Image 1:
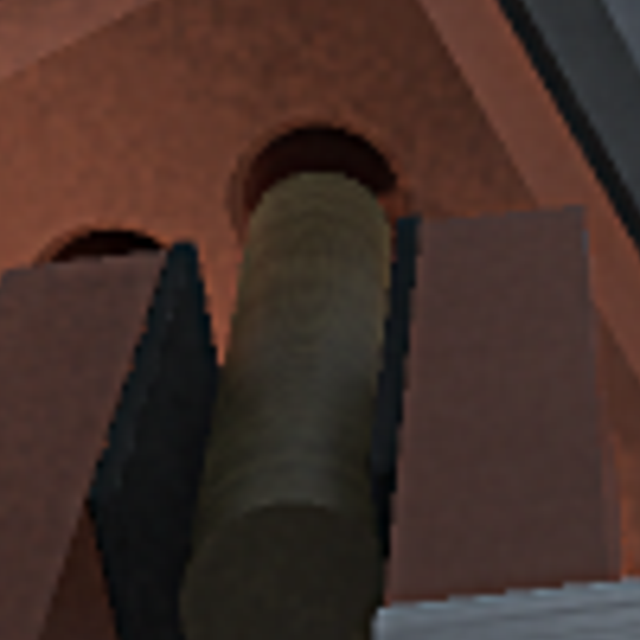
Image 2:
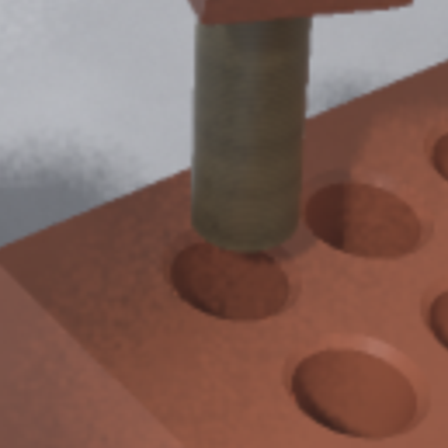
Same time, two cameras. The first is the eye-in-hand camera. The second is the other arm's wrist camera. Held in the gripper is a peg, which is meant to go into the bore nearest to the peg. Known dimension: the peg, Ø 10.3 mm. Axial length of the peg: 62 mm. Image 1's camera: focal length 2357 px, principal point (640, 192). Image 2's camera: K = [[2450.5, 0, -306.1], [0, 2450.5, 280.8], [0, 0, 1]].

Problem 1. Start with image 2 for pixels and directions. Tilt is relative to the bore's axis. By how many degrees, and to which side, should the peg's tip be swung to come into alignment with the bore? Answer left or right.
9 degrees, left
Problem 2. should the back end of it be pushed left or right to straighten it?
right
